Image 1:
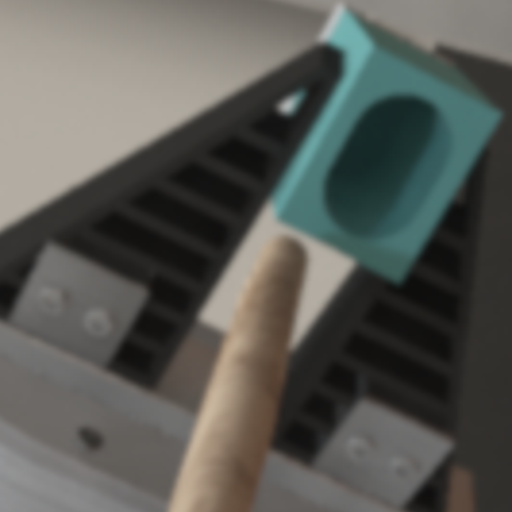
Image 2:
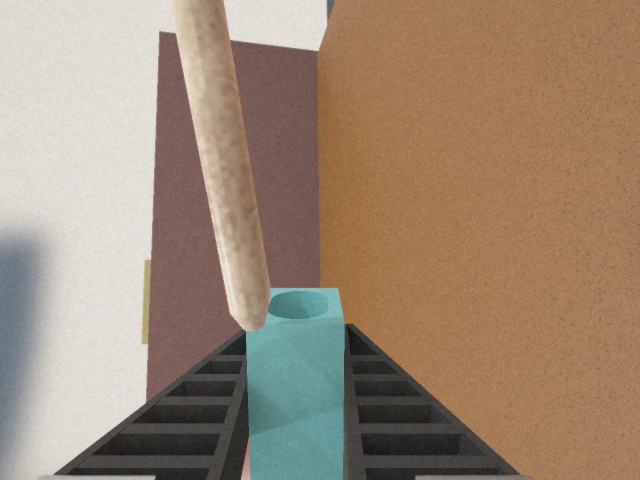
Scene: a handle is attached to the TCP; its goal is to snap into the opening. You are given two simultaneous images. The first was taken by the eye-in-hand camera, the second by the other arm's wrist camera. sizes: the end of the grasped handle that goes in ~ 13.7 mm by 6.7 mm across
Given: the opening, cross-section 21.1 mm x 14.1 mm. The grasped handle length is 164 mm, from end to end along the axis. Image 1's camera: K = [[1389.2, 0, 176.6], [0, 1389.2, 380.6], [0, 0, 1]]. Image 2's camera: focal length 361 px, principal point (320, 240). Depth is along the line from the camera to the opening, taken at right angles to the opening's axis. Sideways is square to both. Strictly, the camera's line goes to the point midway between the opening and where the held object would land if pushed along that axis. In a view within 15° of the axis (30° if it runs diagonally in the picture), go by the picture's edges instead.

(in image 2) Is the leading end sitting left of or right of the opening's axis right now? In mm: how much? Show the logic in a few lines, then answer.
Leading end at (255, 320), opening at (298, 303)
Gap along the axis ≈ 2.9 mm
Pushed straight in, it lands at (255, 335)
Its miss has a component of 43.1 px left
Scale that way ≈ 4.73 px/mm
Offset = 43.1 / 4.73 = 9.1 mm
Answer: 9.1 mm left
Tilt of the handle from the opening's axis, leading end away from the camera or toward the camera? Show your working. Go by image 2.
If it were straight, the handle would be seen about 70° from end-on
It's seen about 66° from end-on
Its tail end leans 70 - 66 = 4° toward the camera, so its leading end points away from the camera
Answer: away
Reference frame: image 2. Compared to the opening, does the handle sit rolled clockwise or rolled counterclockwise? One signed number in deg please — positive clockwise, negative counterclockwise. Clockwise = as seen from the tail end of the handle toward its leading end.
-4
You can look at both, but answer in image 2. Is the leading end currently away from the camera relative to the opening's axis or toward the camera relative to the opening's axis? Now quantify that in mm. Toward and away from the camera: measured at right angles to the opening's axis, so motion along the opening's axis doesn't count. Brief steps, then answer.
Image 2: leading end at (255, 320), opening at (298, 303)
Image 1: leading end at (276, 270), opening at (387, 168)
Let g be the gap along the axis, d the offset away from image 2's camera, and s the offset to the right in image 2
s ≈ -9.1 mm
In image 2 it looks -3.0 mm out along the axis: 0.95 g + 0.31 d + 0.02 s = -3.0
In image 1 it looks -19.9 mm across the axis (right is positive): 0.78 d + 0.62 s = -19.9
Solving: g = 3.0 mm, d = -18.3 mm
Answer: 18.3 mm toward
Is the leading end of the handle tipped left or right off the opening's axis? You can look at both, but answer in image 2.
right
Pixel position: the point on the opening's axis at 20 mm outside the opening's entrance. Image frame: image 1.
(408, 207)
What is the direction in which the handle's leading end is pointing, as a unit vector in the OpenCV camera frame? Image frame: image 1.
[0.16, -0.41, 0.90]
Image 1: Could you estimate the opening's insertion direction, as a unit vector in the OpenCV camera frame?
[0.01, -0.38, 0.92]
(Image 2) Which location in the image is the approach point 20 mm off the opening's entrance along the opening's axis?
(298, 219)
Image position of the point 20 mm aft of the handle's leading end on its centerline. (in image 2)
(236, 214)
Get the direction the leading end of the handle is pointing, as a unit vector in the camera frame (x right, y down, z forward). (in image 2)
[0.12, 0.97, 0.23]
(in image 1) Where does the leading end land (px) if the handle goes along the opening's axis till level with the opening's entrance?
(275, 264)
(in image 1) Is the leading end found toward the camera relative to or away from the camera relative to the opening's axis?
away
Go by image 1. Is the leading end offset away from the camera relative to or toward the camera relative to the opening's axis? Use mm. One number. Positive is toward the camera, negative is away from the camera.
-7.6
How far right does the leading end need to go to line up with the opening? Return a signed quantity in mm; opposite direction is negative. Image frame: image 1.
18.9
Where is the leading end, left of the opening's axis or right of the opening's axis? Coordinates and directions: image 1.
left
